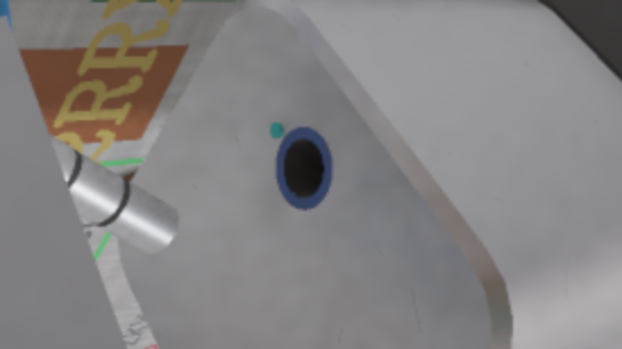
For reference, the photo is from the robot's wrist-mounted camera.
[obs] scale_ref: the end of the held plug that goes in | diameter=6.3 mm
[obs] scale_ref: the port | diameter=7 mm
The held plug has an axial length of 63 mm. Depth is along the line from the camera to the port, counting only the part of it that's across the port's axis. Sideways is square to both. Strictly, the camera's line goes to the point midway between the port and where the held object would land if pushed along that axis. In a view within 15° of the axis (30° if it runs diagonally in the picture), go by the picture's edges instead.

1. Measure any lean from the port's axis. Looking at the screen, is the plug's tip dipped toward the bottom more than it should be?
Yes

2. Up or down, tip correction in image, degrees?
Up 28°

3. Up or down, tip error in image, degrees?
Down 28°

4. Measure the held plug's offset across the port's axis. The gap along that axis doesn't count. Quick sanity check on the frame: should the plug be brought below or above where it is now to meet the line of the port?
Above

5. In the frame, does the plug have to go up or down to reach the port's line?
It has to go up in the frame.

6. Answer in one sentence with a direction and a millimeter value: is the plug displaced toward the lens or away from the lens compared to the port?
It is displaced 14.2 mm away from the lens.
